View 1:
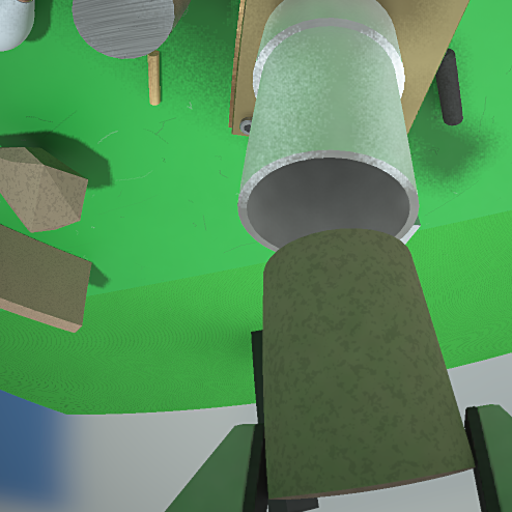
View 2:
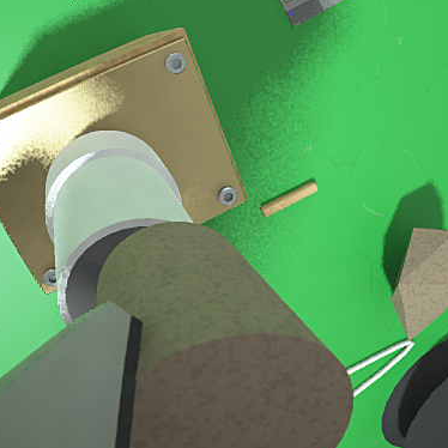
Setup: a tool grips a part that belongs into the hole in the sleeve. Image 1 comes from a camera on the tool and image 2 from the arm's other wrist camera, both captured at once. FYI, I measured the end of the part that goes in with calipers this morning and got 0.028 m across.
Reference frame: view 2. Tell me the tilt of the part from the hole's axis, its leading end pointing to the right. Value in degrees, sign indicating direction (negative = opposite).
2

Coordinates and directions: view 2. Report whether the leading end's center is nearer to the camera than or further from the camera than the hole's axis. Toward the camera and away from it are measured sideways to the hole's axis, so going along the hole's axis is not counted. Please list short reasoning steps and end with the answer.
View 2: leading end at (173, 291), hole at (141, 293)
View 1: leading end at (338, 272), hole at (328, 215)
Let g be the gap along the axis, d the offset away from view 2's camera, and s the offset to the right in view 2
s ≈ 5.5 mm
In view 2 it looks 1.4 mm out along the axis: 0.56 g + 0.83 d - 0.04 s = 1.4
In view 1 it looks 10.1 mm out along the axis: 0.8 g - 0.18 d + 0.58 s = 10.1
Solving: g = 7.9 mm, d = -3.4 mm
Answer: nearer

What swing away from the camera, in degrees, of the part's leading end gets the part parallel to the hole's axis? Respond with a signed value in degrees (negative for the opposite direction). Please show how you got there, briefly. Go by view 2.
Leading end at (173, 291)
30 mm back along its center line: (217, 402)
If it were straight, that would be at (231, 411)
The difference has a component of 12.5 px nearer to the camera
At about 5.08 px/mm, that's 12.5 / 5.08 = 2.5 mm
Its rear end leans asin(2.5 / 30) = 5° that way, so its leading end points further from the camera
Answer: -5

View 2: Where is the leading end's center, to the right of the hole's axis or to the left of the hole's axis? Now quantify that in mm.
right, 5.5 mm
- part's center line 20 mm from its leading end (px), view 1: (355, 382)
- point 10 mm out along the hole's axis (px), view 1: (329, 265)
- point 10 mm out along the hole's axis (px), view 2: (151, 323)
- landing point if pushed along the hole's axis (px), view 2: (163, 269)
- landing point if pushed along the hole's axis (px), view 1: (337, 235)

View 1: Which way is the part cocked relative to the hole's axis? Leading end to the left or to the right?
left

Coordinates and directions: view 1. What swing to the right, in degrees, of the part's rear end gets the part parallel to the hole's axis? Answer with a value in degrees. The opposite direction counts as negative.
-5
